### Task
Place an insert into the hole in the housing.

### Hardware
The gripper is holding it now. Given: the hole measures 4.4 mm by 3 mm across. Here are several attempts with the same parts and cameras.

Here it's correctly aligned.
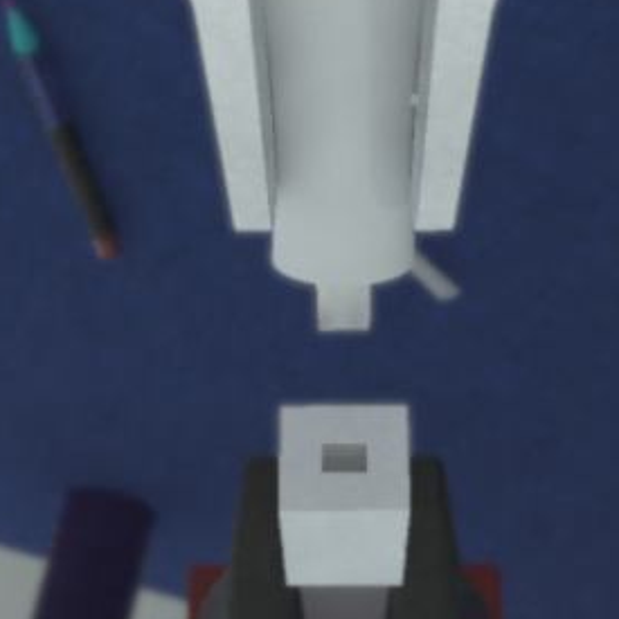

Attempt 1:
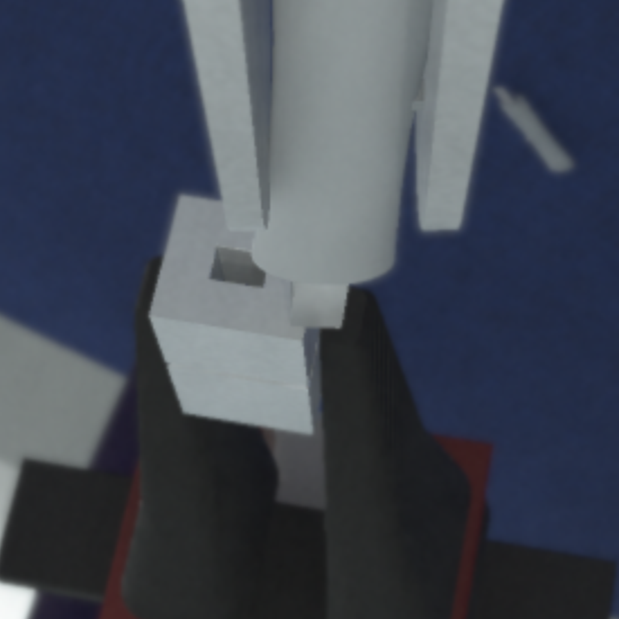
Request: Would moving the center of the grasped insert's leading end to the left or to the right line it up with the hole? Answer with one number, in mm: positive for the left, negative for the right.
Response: 5.5
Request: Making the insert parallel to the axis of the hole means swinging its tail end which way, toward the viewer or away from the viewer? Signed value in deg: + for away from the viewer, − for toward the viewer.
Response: -3
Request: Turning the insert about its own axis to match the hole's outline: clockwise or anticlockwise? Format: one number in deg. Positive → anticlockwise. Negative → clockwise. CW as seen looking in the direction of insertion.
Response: -11
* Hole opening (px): (239, 266)
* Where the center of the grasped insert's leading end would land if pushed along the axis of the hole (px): (315, 315)
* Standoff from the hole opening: 0.4 mm

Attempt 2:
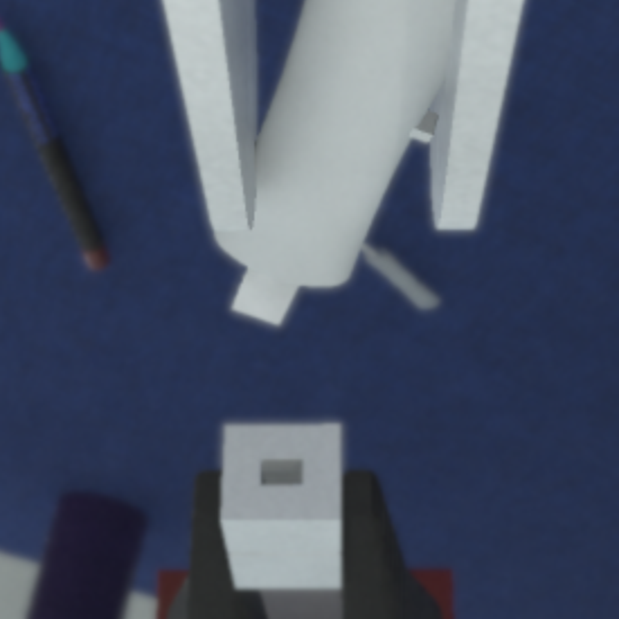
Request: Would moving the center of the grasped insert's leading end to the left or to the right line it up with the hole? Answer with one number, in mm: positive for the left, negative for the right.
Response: -0.4
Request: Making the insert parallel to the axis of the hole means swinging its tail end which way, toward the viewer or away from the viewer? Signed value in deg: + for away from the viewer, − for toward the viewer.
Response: 4
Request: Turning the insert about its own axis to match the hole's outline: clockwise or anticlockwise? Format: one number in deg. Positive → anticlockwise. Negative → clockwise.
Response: 13
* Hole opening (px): (281, 471)
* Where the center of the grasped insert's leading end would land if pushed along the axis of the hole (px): (280, 497)
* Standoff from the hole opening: 41.5 mm

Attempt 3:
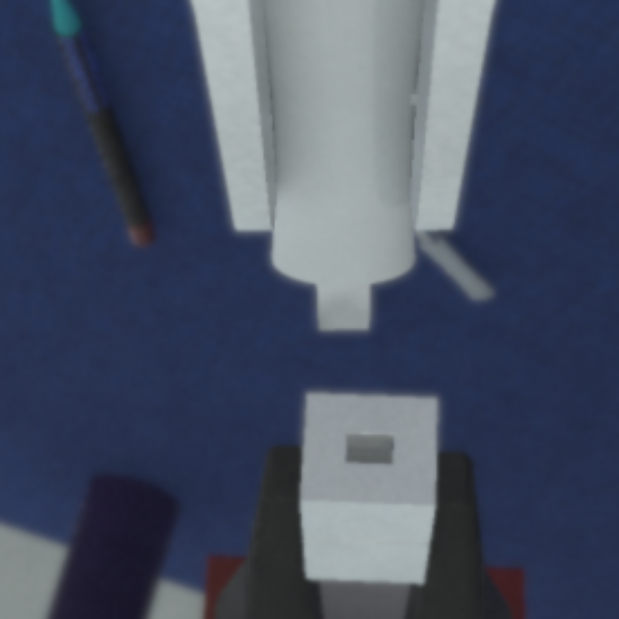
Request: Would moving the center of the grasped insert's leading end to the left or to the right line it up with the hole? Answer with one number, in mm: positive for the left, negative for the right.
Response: -2.5
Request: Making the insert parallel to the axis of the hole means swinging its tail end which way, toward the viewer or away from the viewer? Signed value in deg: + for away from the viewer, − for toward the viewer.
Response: 0
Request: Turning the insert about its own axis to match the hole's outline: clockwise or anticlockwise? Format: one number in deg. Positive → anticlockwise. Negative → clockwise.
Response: -3
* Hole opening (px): (369, 448)
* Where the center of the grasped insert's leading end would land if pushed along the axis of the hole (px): (344, 437)
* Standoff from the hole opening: 23.8 mm

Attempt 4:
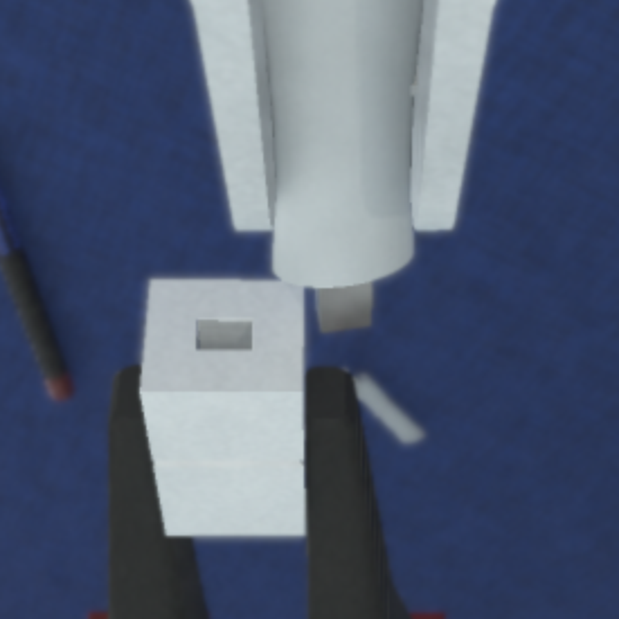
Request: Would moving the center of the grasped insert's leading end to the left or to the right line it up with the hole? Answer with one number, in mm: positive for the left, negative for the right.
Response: 9.6
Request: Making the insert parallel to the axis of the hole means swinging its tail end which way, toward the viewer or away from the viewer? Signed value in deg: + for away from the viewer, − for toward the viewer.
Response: 9
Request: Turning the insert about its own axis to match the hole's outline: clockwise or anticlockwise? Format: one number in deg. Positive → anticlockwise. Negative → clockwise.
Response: -9
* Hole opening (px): (224, 334)
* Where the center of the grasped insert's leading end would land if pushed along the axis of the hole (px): (343, 319)
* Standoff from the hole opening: 0.4 mm

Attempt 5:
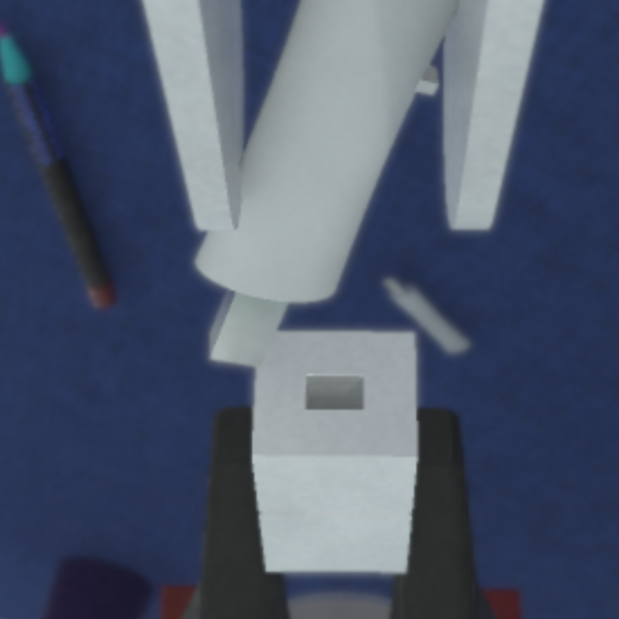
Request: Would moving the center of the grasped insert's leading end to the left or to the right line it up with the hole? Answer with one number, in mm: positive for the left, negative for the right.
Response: -7.6
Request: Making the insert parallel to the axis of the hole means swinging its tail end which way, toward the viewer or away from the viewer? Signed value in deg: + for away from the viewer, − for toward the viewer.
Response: -8
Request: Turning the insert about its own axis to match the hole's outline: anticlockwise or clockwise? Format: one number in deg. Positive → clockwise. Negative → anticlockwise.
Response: 2
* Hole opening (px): (335, 392)
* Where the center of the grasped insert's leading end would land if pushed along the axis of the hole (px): (235, 361)
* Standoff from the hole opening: 1.6 mm

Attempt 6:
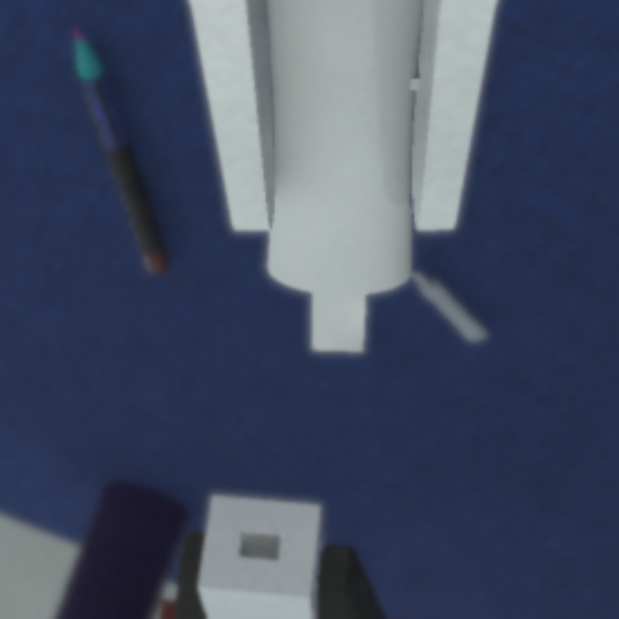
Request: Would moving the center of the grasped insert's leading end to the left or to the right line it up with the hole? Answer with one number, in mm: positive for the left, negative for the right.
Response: 8.8
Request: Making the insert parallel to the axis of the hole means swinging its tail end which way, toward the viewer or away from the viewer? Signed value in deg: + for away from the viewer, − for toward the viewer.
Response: -6
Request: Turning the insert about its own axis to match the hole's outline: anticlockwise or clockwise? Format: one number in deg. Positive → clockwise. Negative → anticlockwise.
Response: 4
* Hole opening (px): (260, 545)
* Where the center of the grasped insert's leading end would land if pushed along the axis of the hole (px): (340, 560)
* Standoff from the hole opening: 53.0 mm

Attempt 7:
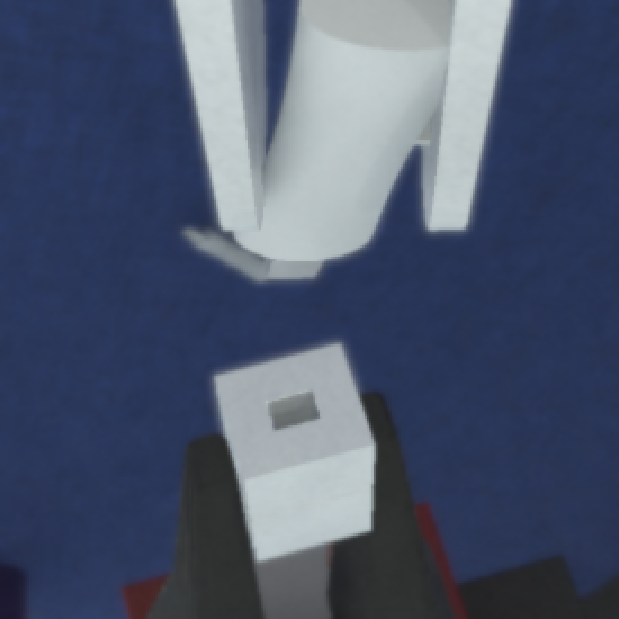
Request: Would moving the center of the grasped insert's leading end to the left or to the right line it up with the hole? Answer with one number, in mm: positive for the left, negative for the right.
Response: 0.5
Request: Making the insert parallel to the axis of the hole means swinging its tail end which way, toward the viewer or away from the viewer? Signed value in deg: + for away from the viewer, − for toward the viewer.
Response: 15
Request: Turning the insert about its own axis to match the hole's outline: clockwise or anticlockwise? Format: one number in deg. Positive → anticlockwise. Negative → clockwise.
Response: 11
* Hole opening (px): (293, 409)
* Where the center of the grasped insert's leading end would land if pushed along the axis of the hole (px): (296, 382)
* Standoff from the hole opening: 21.9 mm
